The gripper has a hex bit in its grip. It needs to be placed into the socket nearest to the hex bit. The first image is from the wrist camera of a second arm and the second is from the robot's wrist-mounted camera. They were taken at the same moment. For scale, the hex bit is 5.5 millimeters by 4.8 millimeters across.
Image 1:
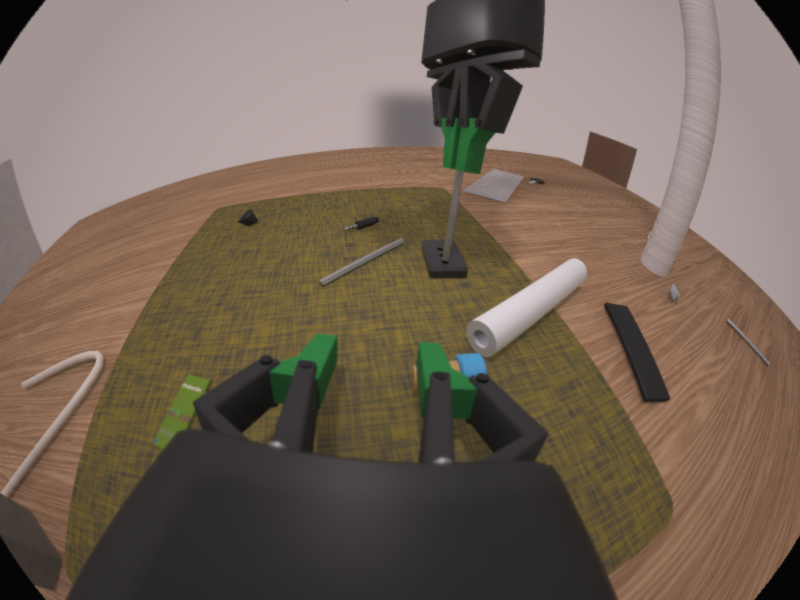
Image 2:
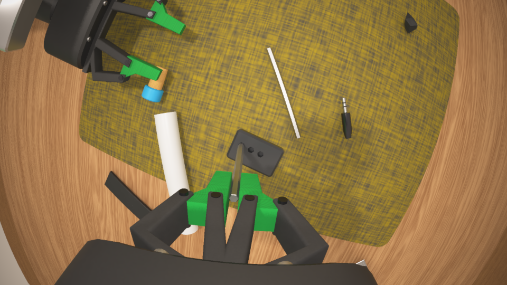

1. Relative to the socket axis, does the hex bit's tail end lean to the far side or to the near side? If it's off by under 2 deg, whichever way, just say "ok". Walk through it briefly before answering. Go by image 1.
Tip at (445, 260)
50 mm back along its center line: (456, 192)
If it were straight, that would be at (454, 195)
The difference has a component of 3.8 px to the far side
At about 0.46 px/mm, that's 3.8 / 0.46 = 8.3 mm
Its tail end leans asin(8.3 / 50) = 10° that way, so its tip points to the near side
Answer: far side
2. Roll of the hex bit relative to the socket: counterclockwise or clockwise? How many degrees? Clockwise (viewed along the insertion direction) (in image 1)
Hard to tell from this view: somewhere between 11 deg counterclockwise and 48 deg counterclockwise. I'd look again from closer, or from another side.
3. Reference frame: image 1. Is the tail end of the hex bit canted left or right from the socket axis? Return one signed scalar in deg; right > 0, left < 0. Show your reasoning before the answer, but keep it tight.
Tip at (445, 260)
50 mm back along its center line: (456, 192)
If it were straight, that would be at (454, 195)
The difference has a component of 2.2 px right
At about 1.52 px/mm, that's 2.2 / 1.52 = 1.4 mm
Its tail end leans asin(1.4 / 50) = 2° that way, so its tip points left
Answer: +2
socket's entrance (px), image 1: (445, 261)
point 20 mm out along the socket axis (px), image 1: (448, 237)
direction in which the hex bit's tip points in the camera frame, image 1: [-0.09, 0.85, 0.52]
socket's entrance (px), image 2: (241, 145)
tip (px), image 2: (241, 145)
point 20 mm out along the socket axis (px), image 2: (237, 150)
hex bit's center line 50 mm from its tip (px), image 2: (237, 170)
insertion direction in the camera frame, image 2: [0.10, -0.19, 0.98]
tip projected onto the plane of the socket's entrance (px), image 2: (241, 145)
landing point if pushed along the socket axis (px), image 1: (445, 261)
